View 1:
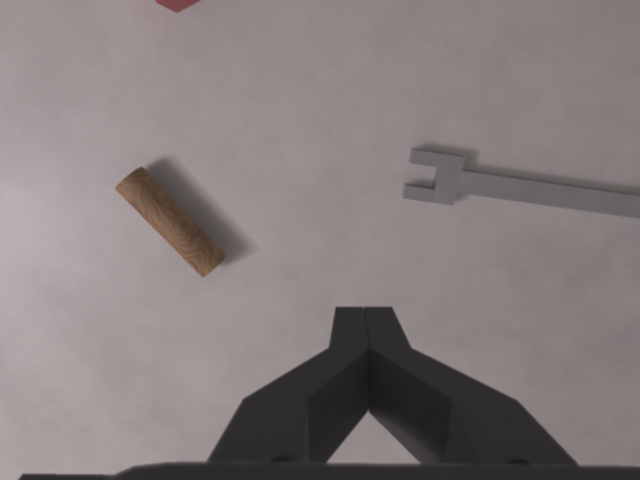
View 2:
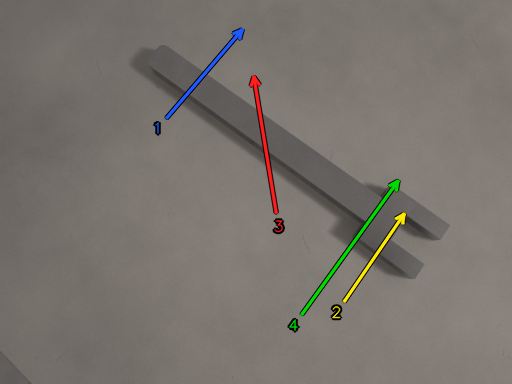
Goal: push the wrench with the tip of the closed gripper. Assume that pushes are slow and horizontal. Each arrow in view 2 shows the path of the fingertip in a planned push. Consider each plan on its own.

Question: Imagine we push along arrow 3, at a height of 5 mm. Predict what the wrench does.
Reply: It slides, and turns clockwise by about 20° (seen from above).

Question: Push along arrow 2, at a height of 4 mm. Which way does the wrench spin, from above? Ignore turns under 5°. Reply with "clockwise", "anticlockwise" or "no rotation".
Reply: anticlockwise

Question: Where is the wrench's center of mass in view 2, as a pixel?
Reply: (297, 158)

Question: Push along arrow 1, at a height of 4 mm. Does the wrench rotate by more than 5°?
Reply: Yes.
